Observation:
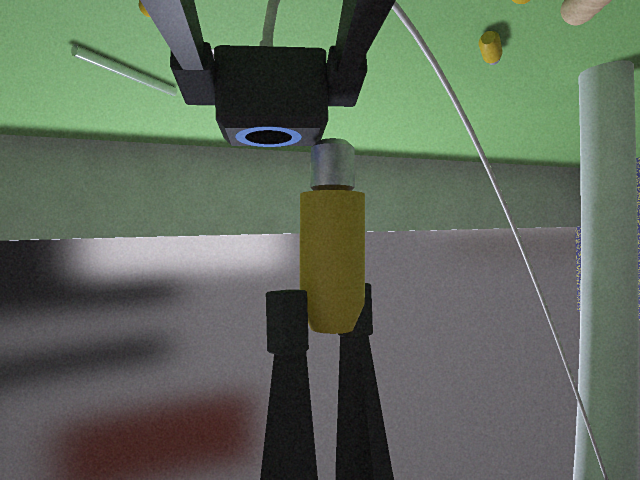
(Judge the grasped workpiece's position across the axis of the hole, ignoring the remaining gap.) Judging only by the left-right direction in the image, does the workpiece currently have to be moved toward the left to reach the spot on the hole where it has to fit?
Yes

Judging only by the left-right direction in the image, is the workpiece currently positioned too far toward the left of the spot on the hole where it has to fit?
No

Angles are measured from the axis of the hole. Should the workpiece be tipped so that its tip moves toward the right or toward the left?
Its tip should move toward the left.

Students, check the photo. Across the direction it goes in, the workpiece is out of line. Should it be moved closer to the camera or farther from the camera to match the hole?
Closer

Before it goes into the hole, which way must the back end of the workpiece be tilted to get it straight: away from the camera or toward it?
The back end must be tilted 2° toward the camera.

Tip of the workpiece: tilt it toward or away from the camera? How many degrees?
Away, 2°

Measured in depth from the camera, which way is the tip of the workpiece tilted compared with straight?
Toward the camera
